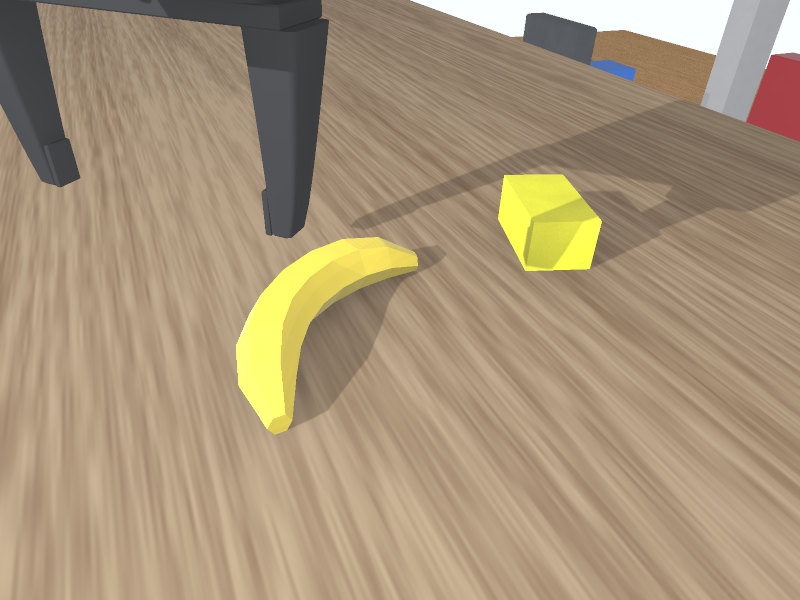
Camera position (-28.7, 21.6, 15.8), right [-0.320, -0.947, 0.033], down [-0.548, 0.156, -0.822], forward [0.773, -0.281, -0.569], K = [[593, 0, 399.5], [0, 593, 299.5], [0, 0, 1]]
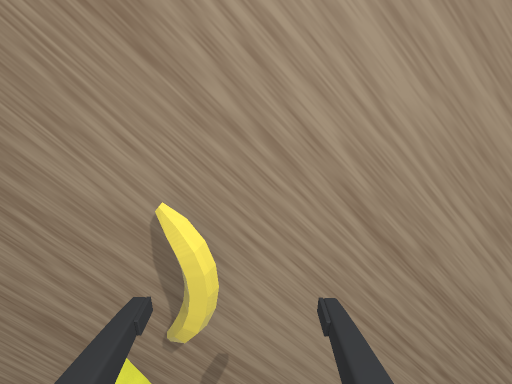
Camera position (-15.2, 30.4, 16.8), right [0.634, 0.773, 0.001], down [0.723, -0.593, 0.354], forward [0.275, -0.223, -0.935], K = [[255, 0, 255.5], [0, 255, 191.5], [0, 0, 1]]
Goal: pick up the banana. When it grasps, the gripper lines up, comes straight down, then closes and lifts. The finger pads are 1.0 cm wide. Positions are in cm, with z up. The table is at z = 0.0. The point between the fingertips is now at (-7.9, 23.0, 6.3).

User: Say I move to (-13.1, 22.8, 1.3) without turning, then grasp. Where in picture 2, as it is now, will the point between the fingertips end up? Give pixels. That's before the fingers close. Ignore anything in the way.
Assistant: (186, 199)

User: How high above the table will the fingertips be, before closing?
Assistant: 1.3 cm

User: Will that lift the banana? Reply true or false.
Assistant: false

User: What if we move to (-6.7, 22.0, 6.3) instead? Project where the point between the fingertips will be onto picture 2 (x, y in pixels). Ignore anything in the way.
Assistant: (236, 326)

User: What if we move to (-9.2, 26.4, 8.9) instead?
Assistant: (275, 290)

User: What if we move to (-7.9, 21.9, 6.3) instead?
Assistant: (219, 313)

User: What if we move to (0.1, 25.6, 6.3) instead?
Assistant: (357, 364)

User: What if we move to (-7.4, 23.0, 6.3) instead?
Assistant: (241, 309)
